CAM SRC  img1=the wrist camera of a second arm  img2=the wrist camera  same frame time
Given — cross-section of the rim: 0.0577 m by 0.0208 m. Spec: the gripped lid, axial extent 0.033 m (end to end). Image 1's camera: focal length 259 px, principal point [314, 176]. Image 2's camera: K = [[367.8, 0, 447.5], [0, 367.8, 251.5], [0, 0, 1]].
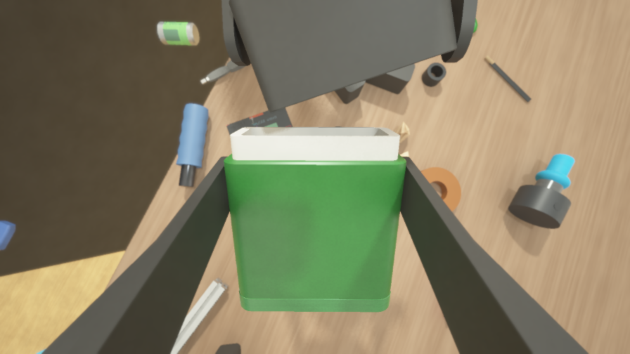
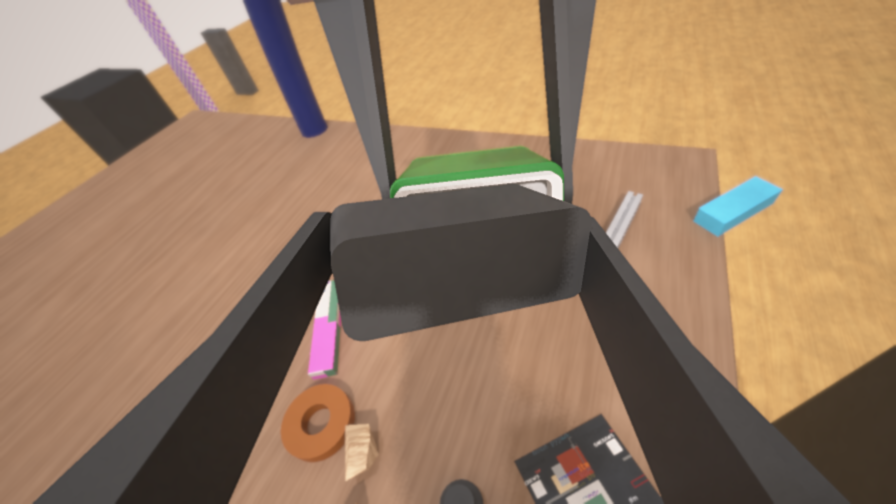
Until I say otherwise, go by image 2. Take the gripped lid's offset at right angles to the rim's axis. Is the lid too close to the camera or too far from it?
Too far
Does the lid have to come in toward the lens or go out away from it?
in
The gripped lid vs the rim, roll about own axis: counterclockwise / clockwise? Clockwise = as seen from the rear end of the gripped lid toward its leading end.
clockwise
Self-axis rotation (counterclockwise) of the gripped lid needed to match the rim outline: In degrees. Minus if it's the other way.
3
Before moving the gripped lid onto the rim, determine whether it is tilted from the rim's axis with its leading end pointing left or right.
left
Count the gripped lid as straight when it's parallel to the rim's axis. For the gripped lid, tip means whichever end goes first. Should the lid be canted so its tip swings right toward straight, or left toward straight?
Right
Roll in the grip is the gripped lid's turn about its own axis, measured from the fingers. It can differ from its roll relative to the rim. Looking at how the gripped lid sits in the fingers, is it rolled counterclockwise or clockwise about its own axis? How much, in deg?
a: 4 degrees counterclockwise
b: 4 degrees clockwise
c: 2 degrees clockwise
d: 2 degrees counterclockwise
a
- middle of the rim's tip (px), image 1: [315, 131]
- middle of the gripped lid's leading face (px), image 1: [355, 83]
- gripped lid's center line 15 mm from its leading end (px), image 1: [343, 37]
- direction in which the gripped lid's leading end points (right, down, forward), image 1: [0.31, 0.90, 0.29]
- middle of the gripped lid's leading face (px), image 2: [436, 231]
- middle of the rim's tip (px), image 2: [478, 212]
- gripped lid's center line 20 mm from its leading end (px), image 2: [456, 253]
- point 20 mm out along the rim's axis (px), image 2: [482, 229]
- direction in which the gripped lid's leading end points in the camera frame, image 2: [-0.29, -0.33, 0.90]
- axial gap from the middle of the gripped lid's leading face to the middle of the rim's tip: 17 mm
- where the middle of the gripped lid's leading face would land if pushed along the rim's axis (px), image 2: [439, 216]
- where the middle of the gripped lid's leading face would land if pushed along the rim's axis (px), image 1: [353, 131]
